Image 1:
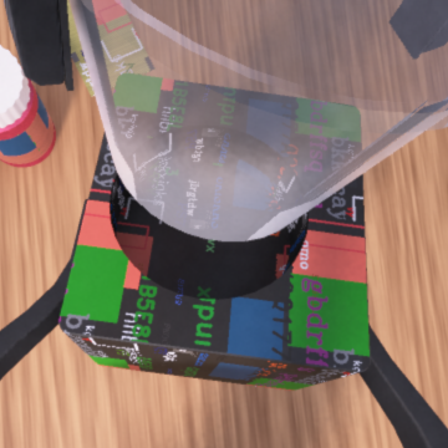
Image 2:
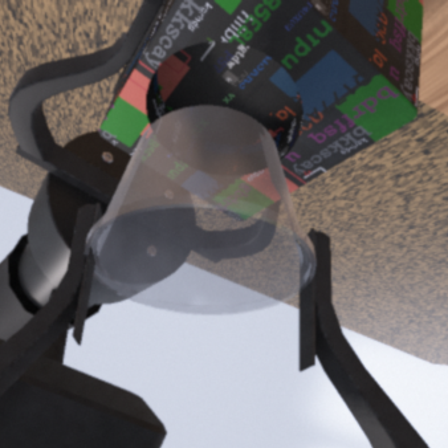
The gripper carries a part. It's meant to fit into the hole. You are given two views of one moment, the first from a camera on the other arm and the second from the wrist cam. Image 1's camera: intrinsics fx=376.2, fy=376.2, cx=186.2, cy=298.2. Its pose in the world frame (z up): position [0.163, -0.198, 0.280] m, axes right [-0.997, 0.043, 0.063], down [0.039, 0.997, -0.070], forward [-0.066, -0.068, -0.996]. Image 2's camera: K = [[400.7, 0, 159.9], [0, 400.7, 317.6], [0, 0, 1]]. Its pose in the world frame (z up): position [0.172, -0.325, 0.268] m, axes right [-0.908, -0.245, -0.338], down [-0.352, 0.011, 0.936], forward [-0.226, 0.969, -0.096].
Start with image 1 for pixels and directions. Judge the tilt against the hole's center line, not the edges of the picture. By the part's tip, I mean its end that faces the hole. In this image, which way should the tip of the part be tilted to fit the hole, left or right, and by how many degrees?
Right, 7.1 degrees
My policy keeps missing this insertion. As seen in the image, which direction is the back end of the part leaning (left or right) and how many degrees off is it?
Right, 7.1 degrees
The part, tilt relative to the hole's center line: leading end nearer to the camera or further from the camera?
nearer
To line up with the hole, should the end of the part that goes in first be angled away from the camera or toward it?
away
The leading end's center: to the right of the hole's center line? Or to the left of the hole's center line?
left
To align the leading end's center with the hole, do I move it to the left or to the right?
right
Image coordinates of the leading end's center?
x=216, y=151
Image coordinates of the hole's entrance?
x=210, y=204
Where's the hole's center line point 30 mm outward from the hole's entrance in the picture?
x=236, y=85
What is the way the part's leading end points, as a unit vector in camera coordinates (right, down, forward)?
[-0.20, 0.38, 0.91]
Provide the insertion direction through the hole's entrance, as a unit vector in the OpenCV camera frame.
[-0.06, 0.32, 0.95]
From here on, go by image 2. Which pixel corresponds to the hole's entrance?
x=220, y=120
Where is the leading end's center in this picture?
x=205, y=164
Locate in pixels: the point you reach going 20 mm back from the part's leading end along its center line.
x=199, y=230
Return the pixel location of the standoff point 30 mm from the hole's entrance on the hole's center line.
x=196, y=209
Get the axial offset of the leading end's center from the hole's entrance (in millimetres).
16.3
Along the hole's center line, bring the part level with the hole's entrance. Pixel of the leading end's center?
x=218, y=118
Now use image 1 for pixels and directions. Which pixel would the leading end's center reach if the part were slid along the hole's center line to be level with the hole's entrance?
x=205, y=204
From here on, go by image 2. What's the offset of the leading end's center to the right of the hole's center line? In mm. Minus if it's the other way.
-0.9
